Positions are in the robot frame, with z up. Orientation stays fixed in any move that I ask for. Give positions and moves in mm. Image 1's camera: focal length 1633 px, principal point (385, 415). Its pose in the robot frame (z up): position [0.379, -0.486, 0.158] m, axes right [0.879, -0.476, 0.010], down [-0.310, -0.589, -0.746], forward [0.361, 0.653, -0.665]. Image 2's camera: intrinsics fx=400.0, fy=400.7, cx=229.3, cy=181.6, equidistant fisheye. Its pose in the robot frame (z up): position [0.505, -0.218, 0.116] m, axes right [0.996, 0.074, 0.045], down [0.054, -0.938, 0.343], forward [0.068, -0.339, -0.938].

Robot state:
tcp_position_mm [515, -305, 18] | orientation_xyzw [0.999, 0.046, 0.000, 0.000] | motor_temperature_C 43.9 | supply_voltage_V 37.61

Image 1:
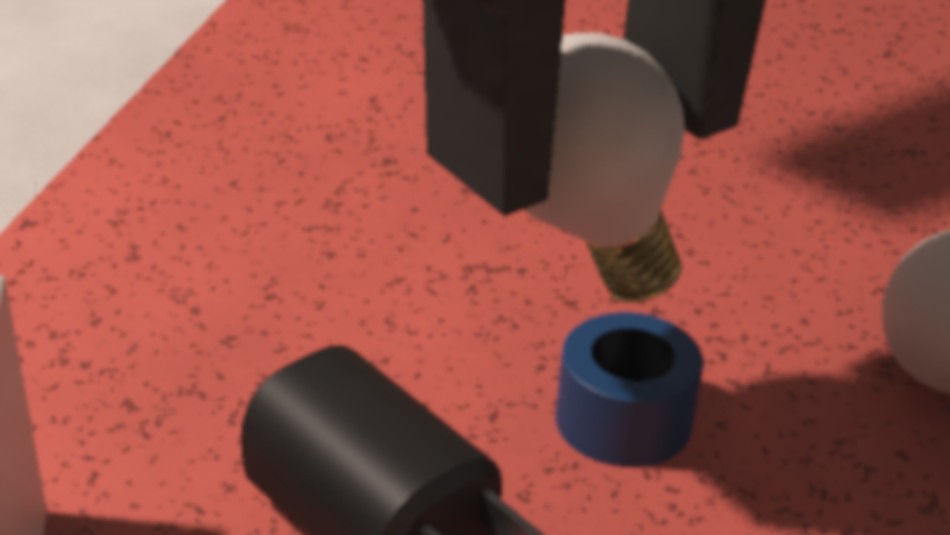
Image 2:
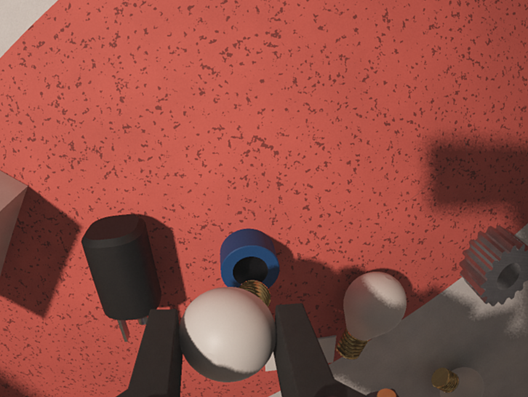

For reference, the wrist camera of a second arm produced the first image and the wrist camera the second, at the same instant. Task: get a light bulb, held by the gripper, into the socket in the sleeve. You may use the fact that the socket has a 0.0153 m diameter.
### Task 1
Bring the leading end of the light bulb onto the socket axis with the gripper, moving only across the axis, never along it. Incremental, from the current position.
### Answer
[0, 0, 0]
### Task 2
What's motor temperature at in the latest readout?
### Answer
43.9 C
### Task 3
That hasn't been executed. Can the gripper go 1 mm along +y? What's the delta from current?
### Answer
[0, 1, 0]
